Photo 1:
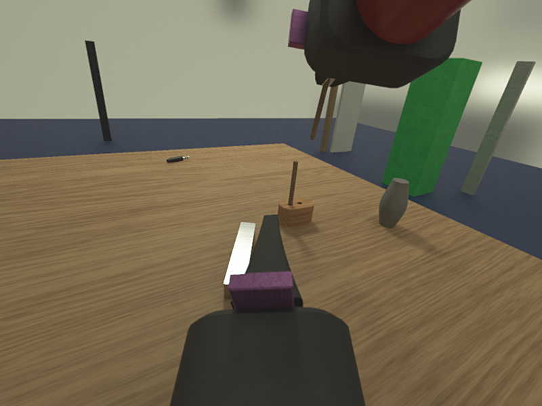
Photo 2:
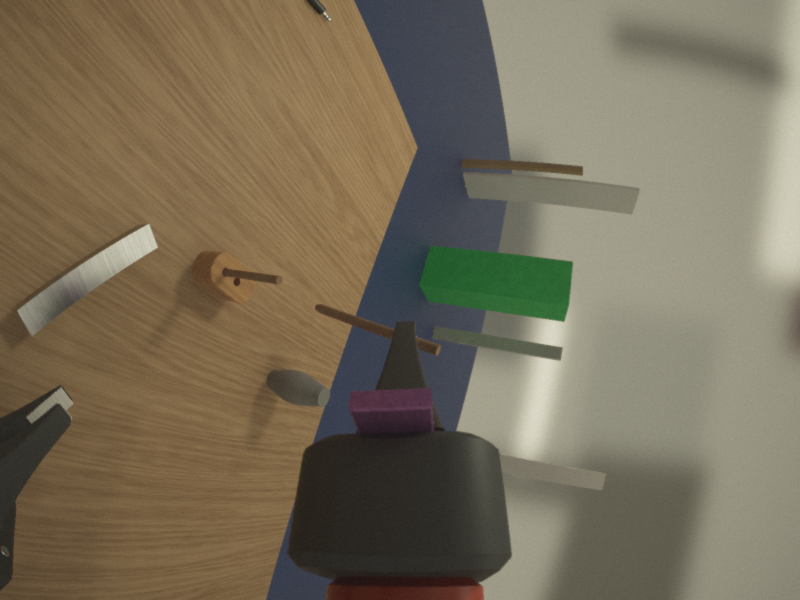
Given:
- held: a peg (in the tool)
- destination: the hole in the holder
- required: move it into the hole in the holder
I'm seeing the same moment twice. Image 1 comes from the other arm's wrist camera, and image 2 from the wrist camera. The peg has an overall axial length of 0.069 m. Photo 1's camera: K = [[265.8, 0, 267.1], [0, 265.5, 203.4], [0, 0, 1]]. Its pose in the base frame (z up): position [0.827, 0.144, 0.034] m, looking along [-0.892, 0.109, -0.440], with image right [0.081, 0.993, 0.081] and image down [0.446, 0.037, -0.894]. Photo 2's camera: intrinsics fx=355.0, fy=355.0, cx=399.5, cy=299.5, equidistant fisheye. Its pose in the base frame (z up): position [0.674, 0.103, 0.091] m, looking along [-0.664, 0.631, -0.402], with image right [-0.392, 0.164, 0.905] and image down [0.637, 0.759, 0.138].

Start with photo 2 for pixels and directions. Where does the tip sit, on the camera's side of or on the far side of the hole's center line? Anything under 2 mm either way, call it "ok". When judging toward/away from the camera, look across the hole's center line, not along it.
camera's side

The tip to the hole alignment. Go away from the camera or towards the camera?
away

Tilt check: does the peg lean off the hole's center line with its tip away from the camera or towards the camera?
away

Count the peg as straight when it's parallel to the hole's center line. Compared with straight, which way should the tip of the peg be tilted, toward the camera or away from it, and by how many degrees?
Toward the camera, 2°

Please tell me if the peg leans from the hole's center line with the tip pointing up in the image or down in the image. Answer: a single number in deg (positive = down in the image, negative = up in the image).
-7

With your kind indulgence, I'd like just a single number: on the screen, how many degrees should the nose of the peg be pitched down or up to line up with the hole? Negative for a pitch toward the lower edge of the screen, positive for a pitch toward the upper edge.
-7°

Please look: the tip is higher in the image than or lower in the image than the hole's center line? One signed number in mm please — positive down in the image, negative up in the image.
5.9
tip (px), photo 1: (311, 139)
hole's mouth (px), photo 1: (299, 203)
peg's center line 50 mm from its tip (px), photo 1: (325, 84)
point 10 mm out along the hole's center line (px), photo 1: (300, 194)
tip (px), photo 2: (316, 307)
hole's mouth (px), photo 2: (236, 281)
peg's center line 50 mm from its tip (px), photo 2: (399, 336)
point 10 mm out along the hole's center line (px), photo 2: (246, 283)
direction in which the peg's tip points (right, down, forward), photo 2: [-0.86, -0.26, 0.43]
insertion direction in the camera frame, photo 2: [-0.91, -0.14, 0.40]
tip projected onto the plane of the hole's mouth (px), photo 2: (230, 290)
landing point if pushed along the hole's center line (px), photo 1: (301, 206)
